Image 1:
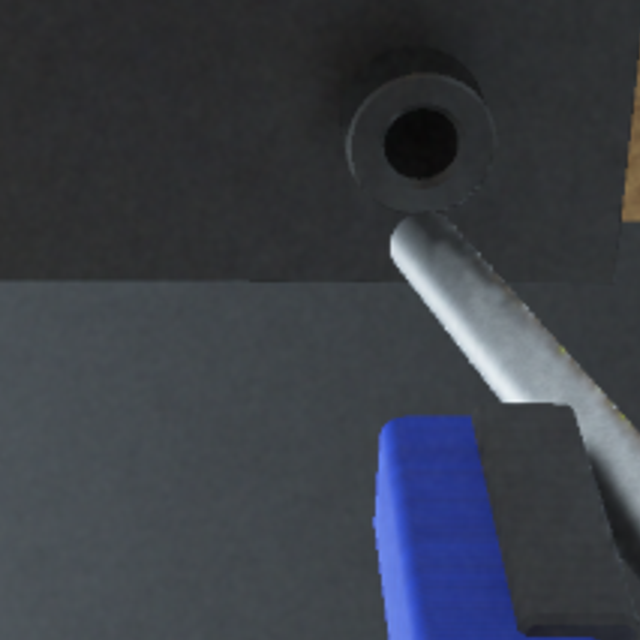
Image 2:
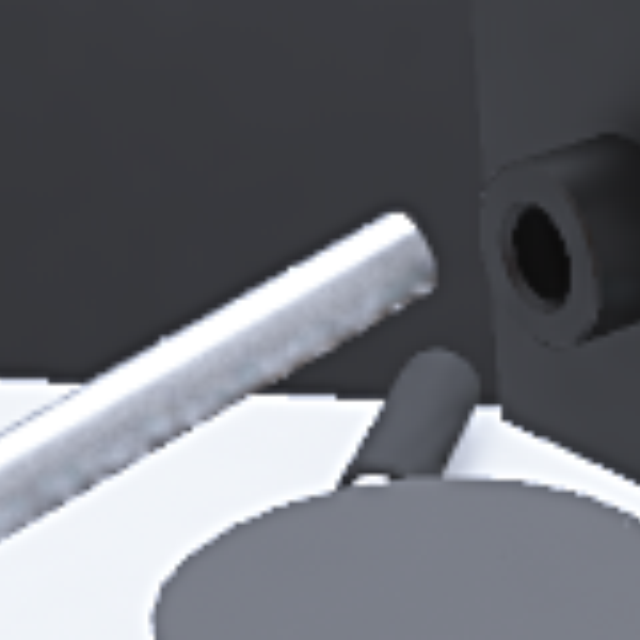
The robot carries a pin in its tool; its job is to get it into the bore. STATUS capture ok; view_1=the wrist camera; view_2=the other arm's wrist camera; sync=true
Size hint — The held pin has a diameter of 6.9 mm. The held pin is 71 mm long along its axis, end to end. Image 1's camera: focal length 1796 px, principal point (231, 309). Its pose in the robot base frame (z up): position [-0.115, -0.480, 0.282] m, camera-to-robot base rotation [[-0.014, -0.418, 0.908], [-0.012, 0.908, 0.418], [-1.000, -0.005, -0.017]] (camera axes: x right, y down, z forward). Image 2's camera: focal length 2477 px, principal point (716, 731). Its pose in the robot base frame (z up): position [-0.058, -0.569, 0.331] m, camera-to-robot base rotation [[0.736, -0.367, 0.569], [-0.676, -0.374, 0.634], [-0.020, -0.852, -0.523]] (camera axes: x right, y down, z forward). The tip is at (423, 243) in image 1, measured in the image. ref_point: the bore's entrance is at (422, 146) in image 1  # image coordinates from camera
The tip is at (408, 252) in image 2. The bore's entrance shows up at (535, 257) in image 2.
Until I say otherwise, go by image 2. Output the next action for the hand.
Swing the pin's tail end 10 deg toward the top of the picture and 4 deg to the near side, pivoting on its tip. Move the pin 3 mm toward the bottom of the picture and 7 mm to the near side. Then guide it straight in.
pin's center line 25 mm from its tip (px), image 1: (509, 346)
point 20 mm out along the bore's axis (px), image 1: (446, 220)
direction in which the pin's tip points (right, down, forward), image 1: [-0.21, -0.40, 0.89]
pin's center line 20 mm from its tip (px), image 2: (209, 367)
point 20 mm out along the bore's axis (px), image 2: (329, 325)
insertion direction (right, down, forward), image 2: [0.74, -0.37, 0.57]
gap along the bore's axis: 7 mm
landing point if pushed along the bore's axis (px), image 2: (475, 231)
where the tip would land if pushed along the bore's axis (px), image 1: (415, 217)
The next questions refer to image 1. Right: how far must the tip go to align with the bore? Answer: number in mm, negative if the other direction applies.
3
